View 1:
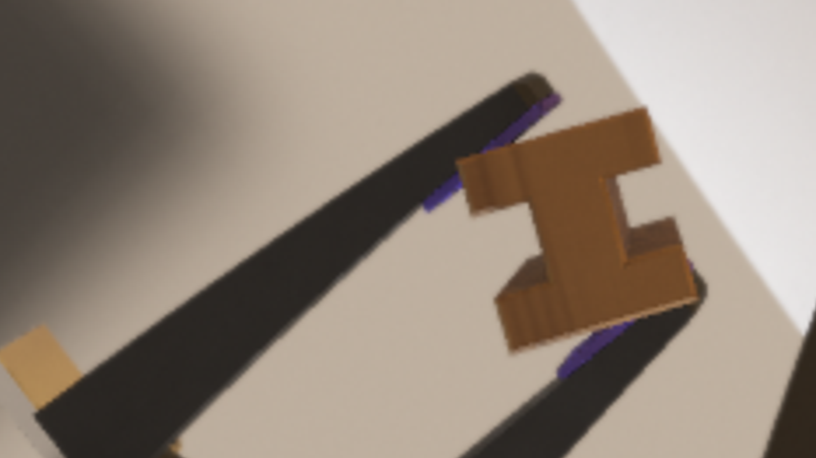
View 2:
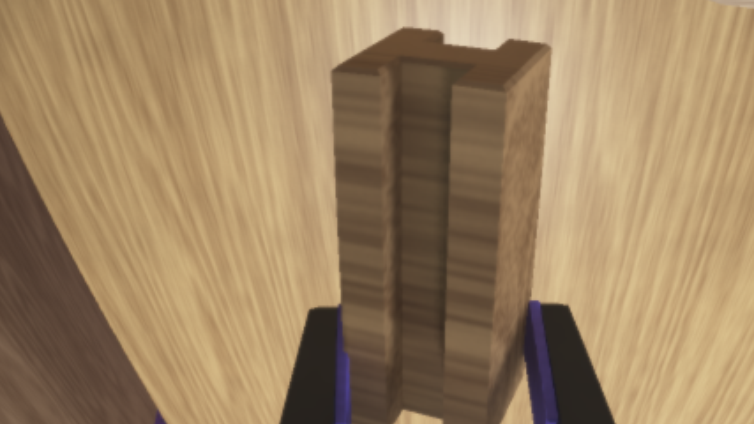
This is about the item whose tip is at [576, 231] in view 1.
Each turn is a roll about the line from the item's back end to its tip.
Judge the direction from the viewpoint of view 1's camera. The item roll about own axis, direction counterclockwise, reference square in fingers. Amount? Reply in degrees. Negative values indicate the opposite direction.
-24

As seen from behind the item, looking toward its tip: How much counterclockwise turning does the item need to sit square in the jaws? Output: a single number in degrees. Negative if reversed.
-24

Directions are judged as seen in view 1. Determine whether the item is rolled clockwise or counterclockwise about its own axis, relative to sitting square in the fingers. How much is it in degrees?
clockwise, 24°
